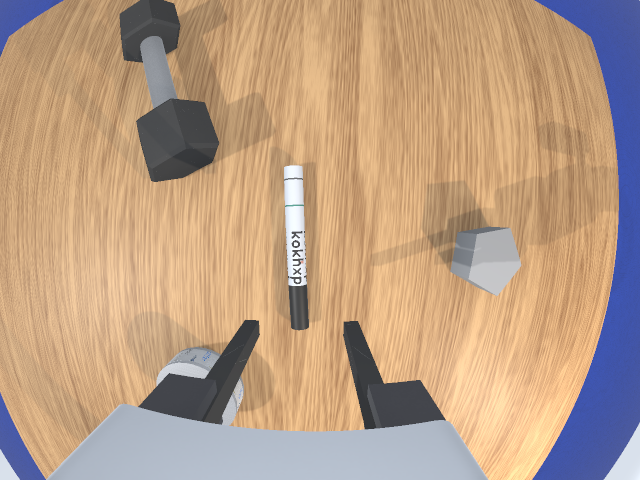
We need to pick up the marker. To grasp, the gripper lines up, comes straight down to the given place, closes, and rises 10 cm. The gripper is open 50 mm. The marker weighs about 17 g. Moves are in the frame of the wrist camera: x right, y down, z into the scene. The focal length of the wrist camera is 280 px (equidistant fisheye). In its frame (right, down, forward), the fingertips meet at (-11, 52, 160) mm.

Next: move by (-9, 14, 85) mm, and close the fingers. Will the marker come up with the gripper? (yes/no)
yes

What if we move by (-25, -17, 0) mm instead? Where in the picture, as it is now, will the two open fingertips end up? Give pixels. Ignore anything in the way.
(219, 298) and (301, 301)

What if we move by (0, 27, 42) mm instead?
(272, 344) and (338, 345)

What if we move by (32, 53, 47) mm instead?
(314, 372) and (375, 370)
